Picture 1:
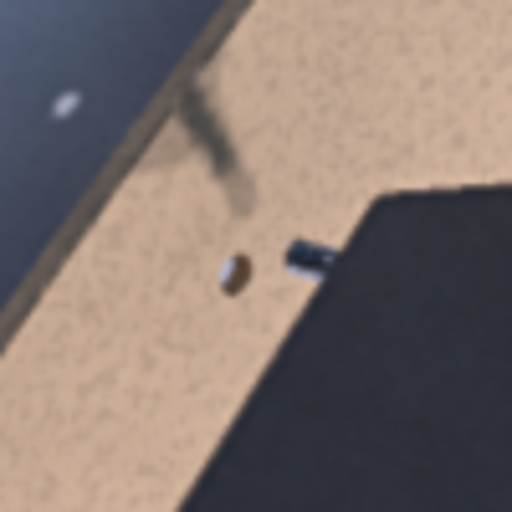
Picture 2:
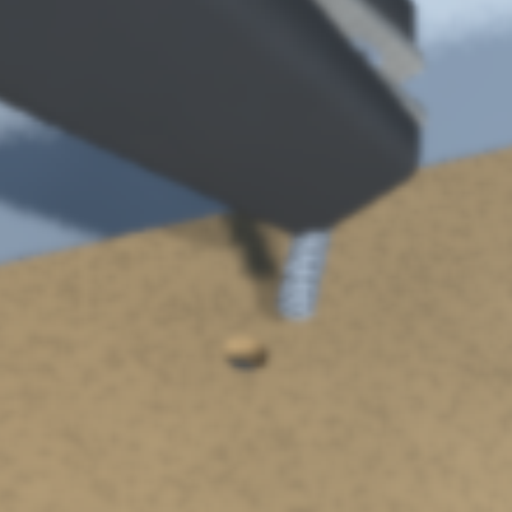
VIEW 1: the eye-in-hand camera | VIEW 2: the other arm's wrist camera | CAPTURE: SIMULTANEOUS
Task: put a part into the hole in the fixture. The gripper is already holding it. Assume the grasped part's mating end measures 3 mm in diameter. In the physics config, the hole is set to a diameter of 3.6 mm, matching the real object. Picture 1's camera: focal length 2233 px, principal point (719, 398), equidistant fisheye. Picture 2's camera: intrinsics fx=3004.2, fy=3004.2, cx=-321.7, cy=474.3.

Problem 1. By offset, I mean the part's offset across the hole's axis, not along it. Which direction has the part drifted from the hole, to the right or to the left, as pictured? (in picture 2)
It has drifted to the right.
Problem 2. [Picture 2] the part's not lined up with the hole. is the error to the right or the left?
to the right
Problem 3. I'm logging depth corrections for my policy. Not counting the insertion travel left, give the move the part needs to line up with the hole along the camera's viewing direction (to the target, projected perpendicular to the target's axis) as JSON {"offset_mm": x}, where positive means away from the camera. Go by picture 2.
{"offset_mm": -1.8}
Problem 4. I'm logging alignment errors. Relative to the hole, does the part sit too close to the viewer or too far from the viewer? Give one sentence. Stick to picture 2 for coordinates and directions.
It sits too far from the viewer.
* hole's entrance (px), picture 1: (236, 274)
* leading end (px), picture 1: (296, 255)
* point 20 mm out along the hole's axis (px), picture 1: (411, 352)
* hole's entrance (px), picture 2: (244, 353)
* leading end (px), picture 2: (295, 308)
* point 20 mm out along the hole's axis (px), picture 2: (288, 159)
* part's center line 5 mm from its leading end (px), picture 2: (306, 257)
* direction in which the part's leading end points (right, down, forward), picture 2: [-0.03, 0.74, 0.67]
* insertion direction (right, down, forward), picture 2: [-0.02, 0.68, 0.73]
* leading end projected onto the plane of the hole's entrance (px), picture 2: (286, 346)
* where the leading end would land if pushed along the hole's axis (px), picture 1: (262, 241)
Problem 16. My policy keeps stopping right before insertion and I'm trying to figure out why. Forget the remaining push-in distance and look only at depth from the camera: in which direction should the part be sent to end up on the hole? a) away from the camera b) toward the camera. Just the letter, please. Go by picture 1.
b
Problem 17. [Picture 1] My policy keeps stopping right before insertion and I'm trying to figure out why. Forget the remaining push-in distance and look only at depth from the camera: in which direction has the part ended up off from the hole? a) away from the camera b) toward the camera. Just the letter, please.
a
